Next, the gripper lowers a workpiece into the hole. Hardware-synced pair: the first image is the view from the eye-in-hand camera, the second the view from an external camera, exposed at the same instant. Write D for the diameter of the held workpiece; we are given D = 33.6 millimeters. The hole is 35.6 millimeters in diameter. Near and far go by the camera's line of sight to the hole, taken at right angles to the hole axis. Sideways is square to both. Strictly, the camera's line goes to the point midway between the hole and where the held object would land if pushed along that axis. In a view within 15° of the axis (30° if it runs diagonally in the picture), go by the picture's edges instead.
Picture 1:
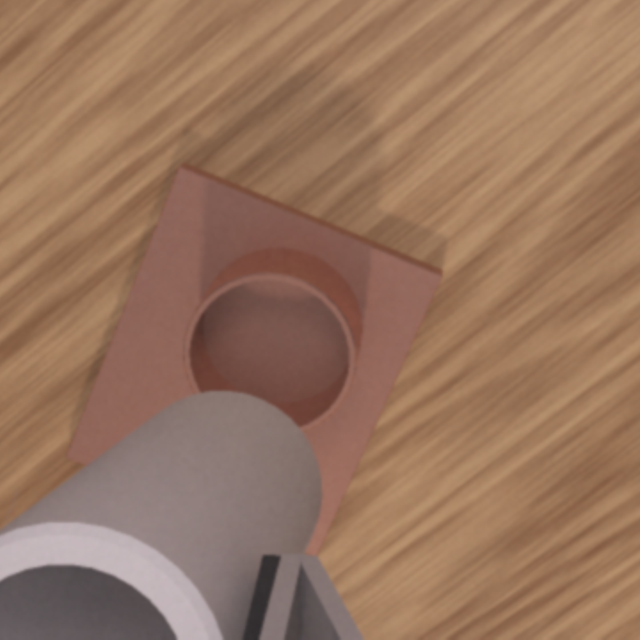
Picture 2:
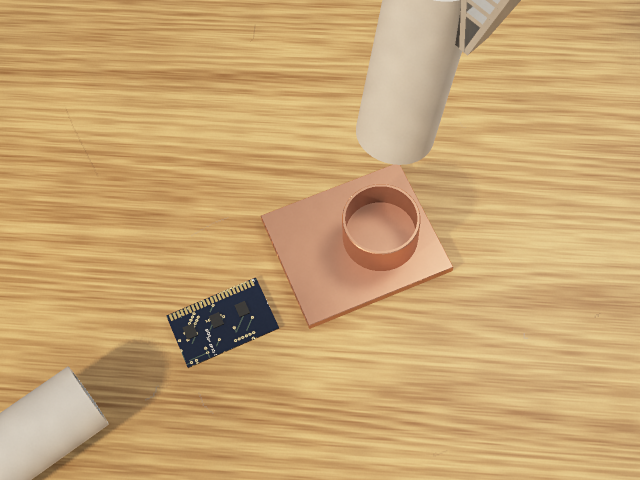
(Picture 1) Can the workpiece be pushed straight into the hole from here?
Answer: Not yet. Tilt the workpiece's rear end 5° right and 11° away from the camera, pivoting on its leading end. Move the workpiece 5 mm away from the camera. Then push it straight in.
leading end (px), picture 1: x=221, y=491
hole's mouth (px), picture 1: x=269, y=357
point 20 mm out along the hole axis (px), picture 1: x=257, y=389
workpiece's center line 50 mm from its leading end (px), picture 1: x=154, y=576
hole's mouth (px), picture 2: x=381, y=218
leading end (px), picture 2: x=394, y=133
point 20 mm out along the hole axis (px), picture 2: x=382, y=199
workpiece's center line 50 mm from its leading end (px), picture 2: x=416, y=49
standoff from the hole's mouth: 78 mm
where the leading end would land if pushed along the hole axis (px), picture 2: x=389, y=215
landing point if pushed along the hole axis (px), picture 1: x=278, y=339
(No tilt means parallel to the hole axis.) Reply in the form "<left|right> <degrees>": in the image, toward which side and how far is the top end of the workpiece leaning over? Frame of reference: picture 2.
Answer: right 7
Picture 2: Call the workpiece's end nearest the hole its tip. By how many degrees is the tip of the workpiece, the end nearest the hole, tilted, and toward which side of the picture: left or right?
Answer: 7° to the left
